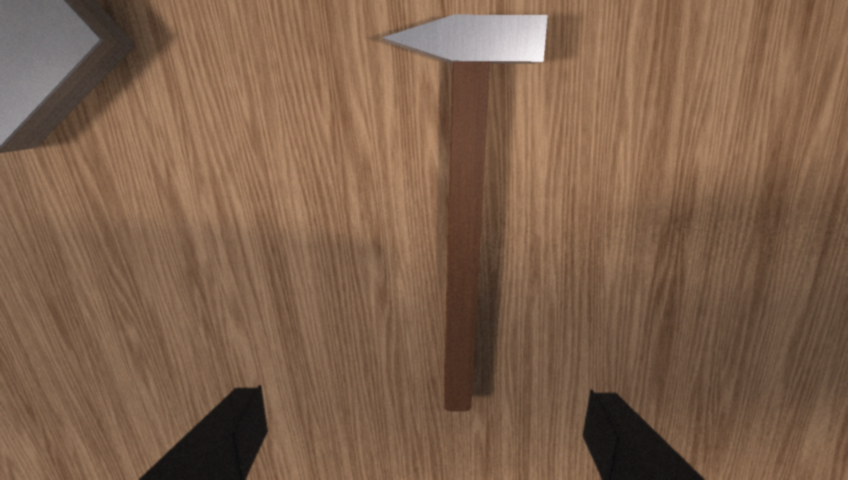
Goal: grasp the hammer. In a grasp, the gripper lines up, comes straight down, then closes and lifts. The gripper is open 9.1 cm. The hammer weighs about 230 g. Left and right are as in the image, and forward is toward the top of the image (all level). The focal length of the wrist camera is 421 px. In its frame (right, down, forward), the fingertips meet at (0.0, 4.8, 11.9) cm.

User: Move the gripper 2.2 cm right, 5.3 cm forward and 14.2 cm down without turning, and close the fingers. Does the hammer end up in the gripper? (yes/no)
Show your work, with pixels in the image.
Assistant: Open fingertips: (384, 152) and (546, 154)
Their height above the table: 0.6 cm
Way in: clear.
The fingers overlap it by 0.9 cm from their tips.
Width at the pads: 1.7 cm
Once gripped, the pads press on it head-on.
Weight: about 230 g
Center of mass: (474, 79), 3.9 cm horizontally from the middle of where it's gripped
The pads can hold that.
Answer: yes

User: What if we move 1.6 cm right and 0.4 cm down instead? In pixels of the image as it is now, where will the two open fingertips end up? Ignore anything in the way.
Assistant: (325, 400) and (637, 404)

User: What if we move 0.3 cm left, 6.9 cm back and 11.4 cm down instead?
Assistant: (344, 367) and (497, 369)

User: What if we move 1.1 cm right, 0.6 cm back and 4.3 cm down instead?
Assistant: (335, 342) and (572, 345)

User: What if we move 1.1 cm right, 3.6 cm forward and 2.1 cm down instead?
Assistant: (313, 261) and (614, 265)

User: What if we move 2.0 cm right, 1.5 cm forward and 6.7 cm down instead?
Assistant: (365, 268) and (582, 270)

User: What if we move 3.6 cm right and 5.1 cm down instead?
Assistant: (402, 316) and (631, 320)

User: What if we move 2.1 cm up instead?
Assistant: (233, 471) and (617, 476)
